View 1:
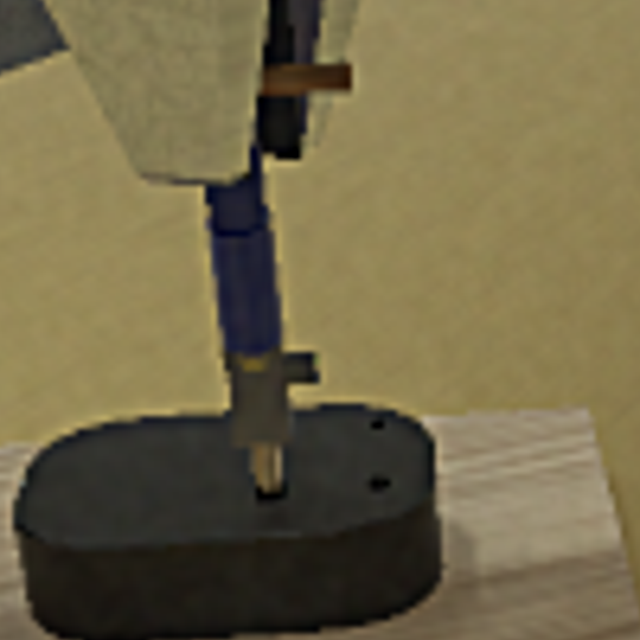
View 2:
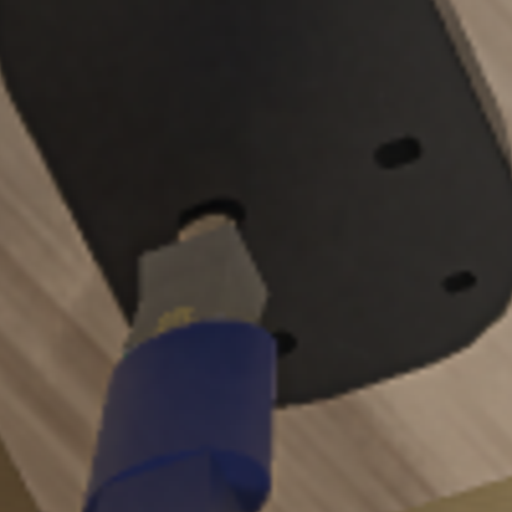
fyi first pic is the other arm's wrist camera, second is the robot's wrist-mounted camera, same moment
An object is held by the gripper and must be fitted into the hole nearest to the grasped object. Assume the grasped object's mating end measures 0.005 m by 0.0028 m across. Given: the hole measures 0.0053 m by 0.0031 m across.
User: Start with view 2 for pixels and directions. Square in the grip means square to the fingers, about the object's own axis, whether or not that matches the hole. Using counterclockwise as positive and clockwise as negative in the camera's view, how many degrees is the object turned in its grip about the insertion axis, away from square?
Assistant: +25°

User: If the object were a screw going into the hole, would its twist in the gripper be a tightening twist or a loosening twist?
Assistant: It would be a loosening twist of 25 degrees.

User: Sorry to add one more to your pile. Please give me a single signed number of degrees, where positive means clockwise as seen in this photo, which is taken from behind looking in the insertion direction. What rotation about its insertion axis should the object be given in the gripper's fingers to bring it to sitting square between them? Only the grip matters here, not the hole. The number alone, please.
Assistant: 25
